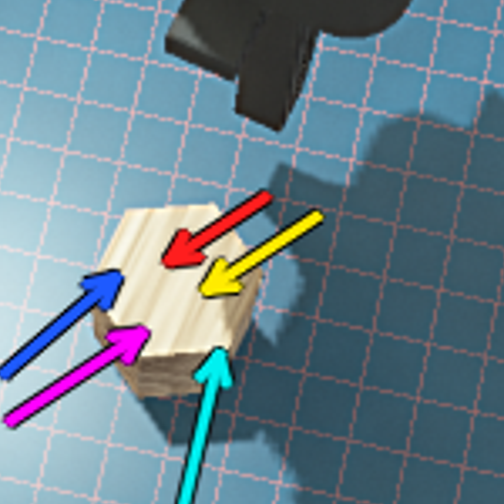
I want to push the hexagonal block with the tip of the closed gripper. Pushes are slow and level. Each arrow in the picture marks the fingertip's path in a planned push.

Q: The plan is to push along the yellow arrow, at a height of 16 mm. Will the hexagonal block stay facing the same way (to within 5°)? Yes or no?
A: Yes

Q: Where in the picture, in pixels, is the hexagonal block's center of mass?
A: (174, 305)

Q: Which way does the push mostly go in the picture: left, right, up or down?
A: left

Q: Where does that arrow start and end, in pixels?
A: From (317, 216) to (206, 289)
